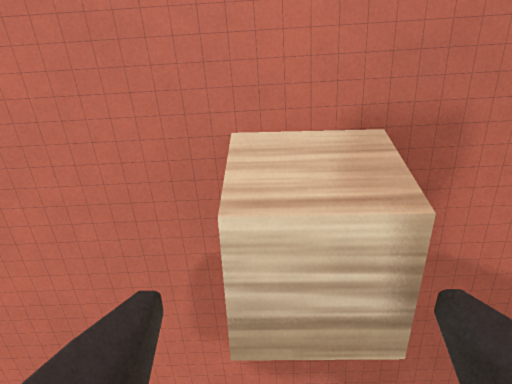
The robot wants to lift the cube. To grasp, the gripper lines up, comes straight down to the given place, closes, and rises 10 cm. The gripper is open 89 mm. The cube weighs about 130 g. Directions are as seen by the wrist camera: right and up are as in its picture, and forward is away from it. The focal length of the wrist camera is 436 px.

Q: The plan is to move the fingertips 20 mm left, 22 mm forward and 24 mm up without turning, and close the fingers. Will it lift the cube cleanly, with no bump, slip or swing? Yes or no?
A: No

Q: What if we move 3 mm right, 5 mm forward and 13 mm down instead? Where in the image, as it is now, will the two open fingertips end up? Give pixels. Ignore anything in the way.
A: [174, 336] and [438, 336]
